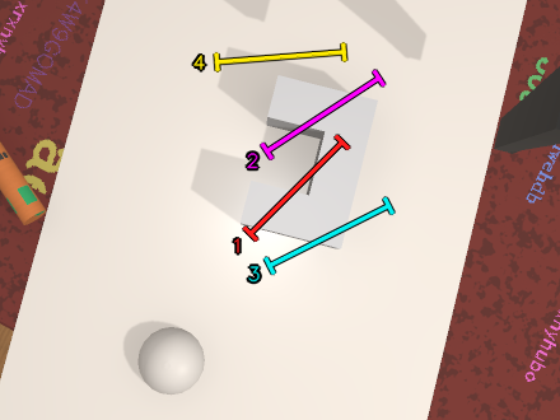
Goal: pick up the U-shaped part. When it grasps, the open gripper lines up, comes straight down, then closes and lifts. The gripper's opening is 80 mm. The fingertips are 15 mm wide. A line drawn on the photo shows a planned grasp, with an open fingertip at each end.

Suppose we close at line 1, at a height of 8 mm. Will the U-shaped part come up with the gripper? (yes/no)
no
